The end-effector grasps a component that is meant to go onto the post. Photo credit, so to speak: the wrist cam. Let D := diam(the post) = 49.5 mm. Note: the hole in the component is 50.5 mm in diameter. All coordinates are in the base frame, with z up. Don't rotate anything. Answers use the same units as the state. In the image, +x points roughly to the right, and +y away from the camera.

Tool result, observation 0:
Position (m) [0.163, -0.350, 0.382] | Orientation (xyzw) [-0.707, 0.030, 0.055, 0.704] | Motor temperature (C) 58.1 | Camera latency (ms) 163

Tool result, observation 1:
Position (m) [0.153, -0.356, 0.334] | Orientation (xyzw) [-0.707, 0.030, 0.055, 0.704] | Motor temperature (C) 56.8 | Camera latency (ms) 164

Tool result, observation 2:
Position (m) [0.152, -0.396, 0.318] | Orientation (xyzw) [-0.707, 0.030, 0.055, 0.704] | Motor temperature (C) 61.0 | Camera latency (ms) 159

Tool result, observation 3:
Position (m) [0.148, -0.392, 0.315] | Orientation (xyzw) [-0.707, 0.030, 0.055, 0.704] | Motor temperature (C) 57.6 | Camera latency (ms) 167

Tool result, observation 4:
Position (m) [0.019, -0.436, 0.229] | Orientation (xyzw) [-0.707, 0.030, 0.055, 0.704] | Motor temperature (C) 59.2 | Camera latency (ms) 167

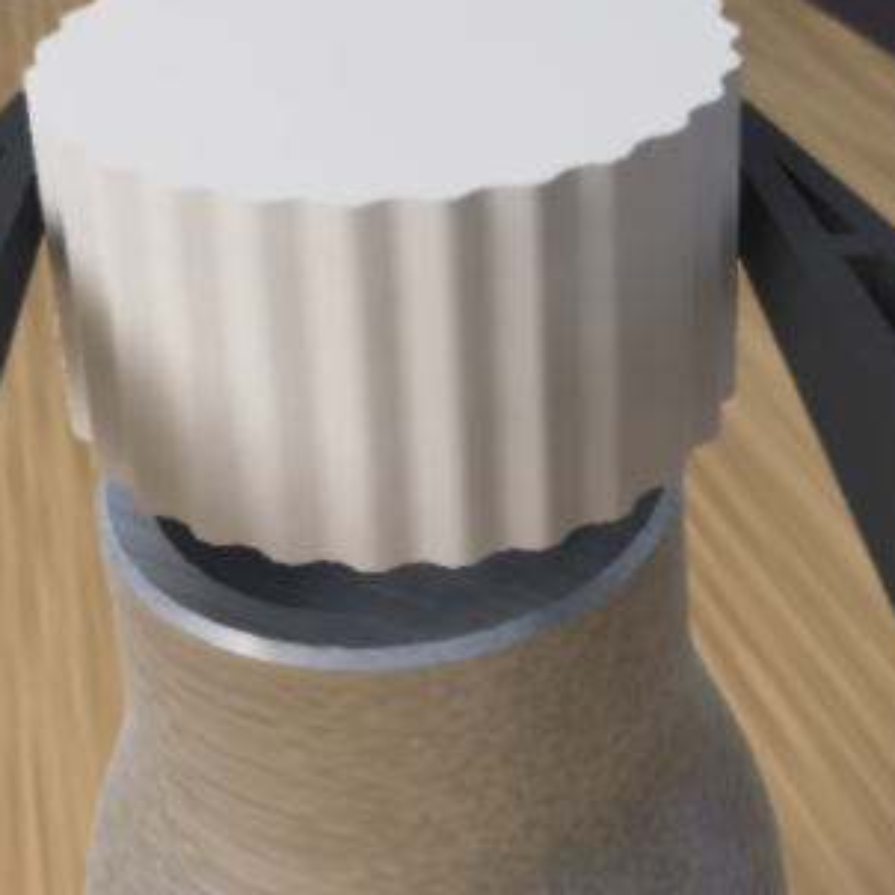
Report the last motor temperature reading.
59.2 C
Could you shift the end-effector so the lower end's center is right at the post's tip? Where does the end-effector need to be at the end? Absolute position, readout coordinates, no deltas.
[0.017, -0.437, 0.220]
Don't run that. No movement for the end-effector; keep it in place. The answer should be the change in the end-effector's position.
[0.000, 0.000, 0.000]
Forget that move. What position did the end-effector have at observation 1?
[0.153, -0.356, 0.334]
